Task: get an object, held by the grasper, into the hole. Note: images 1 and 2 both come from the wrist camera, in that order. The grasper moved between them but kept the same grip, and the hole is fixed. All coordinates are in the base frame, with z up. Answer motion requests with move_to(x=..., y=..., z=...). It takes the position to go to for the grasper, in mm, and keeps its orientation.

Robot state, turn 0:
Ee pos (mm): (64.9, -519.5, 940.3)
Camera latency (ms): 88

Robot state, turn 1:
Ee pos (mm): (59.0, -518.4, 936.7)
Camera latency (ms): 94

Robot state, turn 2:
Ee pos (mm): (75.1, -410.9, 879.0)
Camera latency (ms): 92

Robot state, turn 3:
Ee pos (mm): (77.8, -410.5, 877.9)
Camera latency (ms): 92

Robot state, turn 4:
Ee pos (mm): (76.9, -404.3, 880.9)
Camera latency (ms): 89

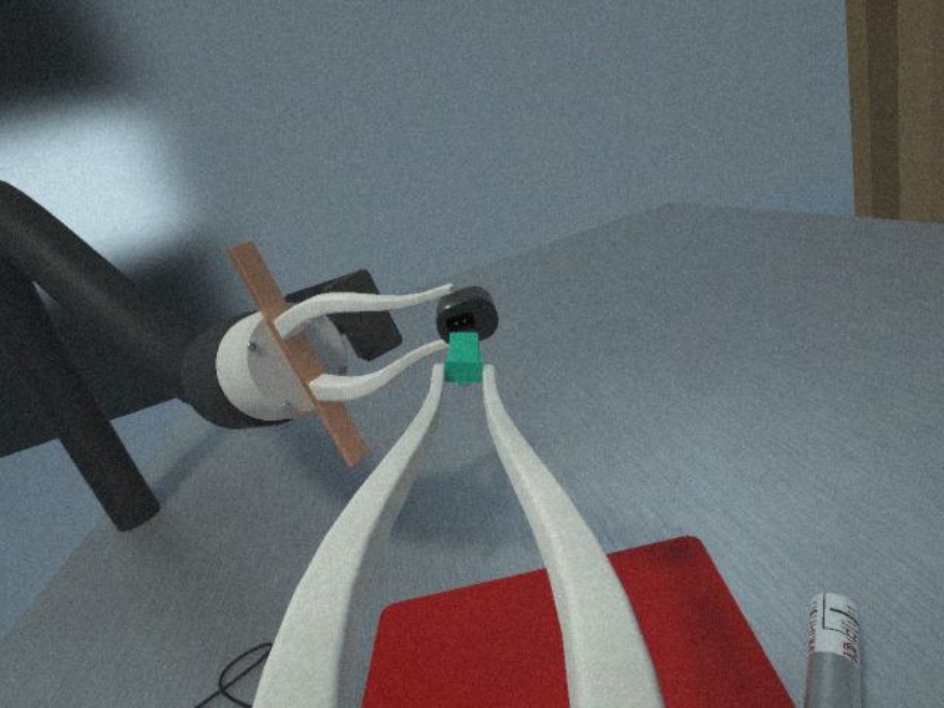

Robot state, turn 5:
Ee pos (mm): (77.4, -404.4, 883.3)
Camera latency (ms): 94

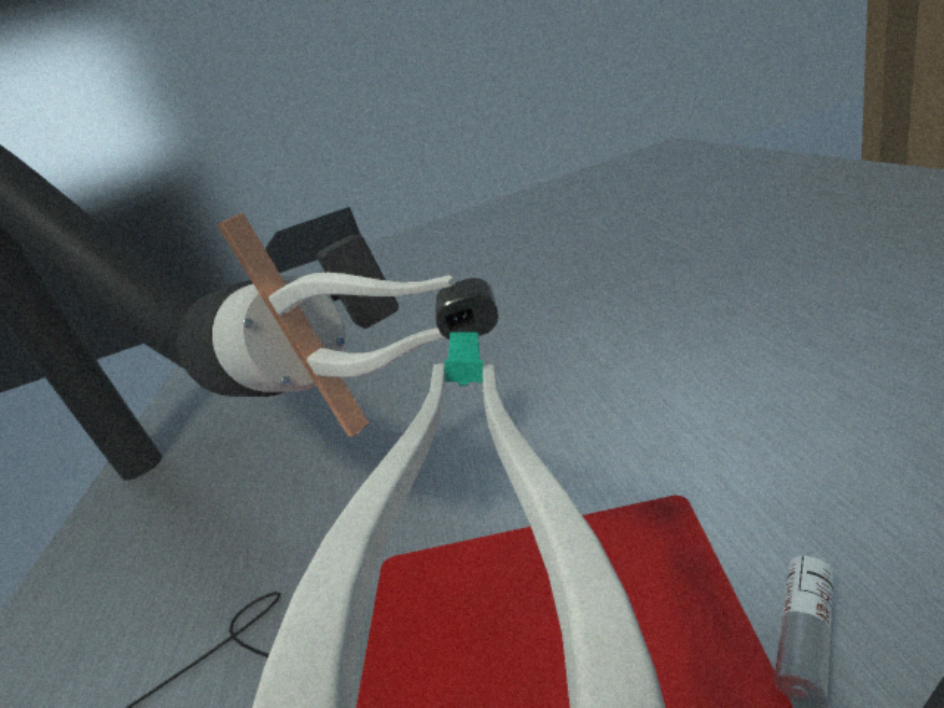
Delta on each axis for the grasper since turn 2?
(2.3, 6.5, 4.3)

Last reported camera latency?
94 ms

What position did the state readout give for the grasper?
(77.4, -404.4, 883.3)
